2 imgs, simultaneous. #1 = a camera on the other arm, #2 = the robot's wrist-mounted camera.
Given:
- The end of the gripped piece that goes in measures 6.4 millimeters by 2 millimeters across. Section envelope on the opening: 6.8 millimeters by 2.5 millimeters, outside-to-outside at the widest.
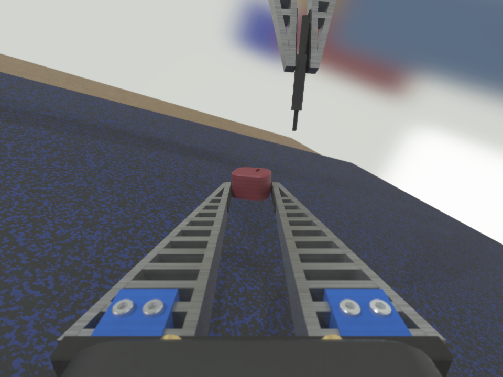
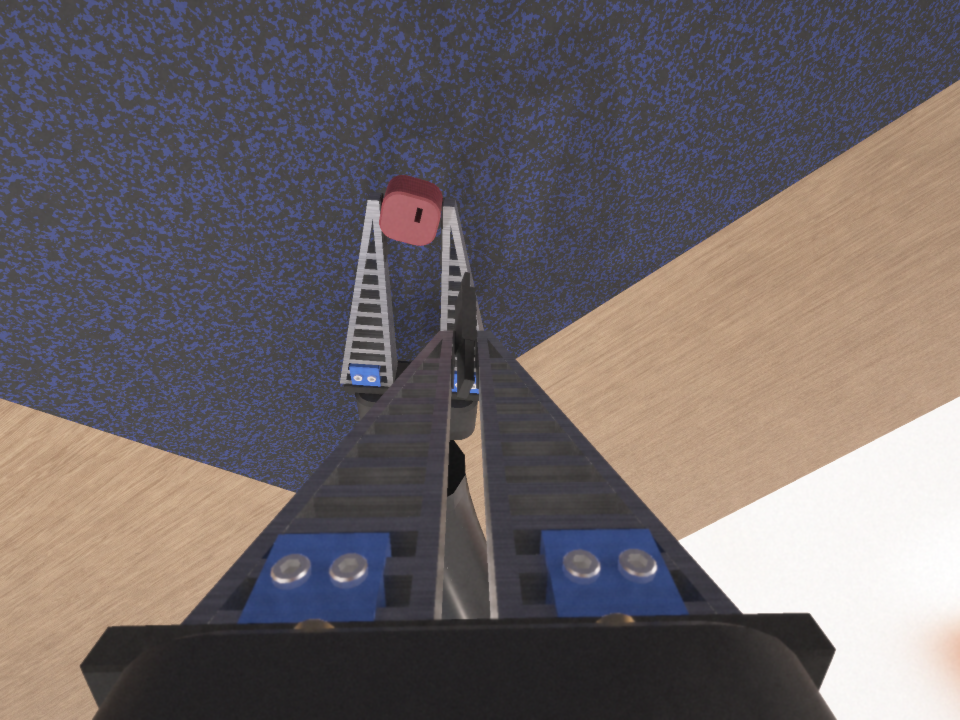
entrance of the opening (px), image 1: [257, 170]
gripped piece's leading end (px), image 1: [294, 130]
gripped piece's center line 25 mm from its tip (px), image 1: [299, 85]
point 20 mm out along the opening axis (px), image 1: [258, 140]
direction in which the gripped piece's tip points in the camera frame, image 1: [-0.05, 0.95, 0.31]
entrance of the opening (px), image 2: [418, 215]
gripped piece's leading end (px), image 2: [465, 278]
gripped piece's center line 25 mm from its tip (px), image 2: [465, 319]
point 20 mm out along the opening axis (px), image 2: [413, 240]
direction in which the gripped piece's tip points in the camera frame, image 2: [-0.02, -0.72, 0.70]
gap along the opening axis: 27 mm
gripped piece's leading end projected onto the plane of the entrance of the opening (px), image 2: [467, 241]
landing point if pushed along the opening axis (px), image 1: [291, 174]
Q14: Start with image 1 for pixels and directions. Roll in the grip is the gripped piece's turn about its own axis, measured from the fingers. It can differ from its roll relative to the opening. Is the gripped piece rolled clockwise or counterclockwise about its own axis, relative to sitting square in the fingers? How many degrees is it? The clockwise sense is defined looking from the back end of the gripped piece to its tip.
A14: clockwise, 17°
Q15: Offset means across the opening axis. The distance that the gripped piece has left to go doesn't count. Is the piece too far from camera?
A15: No
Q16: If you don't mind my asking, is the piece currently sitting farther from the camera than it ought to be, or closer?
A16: closer
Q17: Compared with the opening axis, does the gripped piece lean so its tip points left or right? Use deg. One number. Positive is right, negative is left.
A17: -2
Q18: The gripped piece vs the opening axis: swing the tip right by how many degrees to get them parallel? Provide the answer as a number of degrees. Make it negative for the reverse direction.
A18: 2
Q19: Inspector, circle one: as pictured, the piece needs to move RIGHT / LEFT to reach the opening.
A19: Left
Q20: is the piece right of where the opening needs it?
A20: yes
